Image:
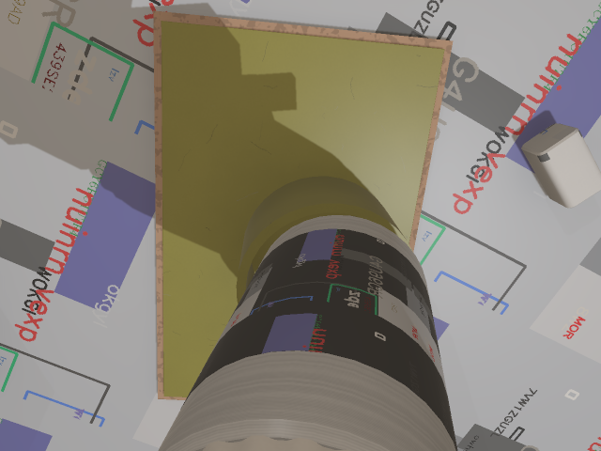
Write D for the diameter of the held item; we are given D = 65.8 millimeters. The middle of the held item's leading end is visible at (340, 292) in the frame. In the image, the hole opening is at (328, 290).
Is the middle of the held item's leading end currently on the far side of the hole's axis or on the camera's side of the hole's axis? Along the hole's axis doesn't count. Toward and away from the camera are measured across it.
camera's side
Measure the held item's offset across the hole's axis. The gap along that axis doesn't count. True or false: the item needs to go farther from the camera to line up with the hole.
True
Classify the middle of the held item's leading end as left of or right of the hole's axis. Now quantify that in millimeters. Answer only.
right, 4.5 mm
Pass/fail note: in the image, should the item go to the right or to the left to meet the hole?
To the left
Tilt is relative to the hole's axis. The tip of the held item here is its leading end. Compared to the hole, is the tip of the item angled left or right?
Right.
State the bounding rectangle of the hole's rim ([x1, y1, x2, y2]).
[246, 212, 410, 360]
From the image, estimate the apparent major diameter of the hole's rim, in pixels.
164 px
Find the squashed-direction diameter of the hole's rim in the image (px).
146 px
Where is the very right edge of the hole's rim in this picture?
(409, 271)
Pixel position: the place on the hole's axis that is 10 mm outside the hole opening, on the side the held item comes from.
(331, 302)
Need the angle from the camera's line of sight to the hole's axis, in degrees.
28 deg
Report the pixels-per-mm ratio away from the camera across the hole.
2.2
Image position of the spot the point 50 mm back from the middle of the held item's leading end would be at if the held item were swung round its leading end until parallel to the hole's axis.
(361, 373)
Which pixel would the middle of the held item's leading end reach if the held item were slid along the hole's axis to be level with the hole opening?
(337, 283)
